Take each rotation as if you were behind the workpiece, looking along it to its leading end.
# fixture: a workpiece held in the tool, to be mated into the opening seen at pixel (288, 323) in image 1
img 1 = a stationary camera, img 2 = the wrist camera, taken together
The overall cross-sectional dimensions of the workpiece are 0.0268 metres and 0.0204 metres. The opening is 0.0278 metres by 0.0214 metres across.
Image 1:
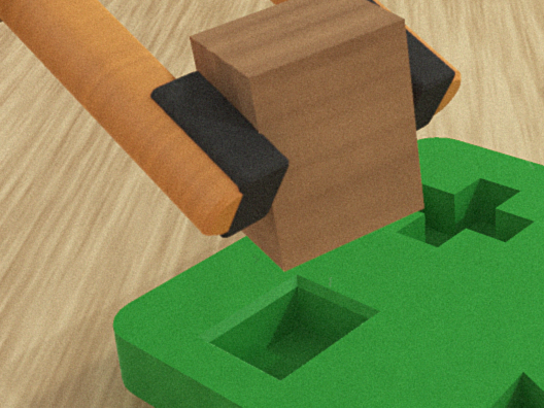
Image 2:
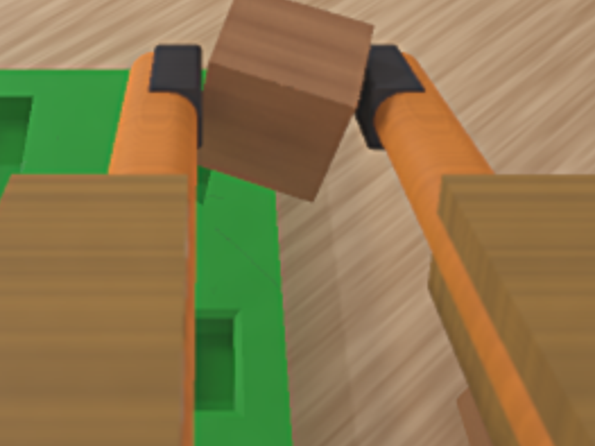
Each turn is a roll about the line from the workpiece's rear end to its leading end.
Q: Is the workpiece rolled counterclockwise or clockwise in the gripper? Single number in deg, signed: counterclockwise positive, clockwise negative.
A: -17

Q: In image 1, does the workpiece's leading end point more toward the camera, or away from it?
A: Away
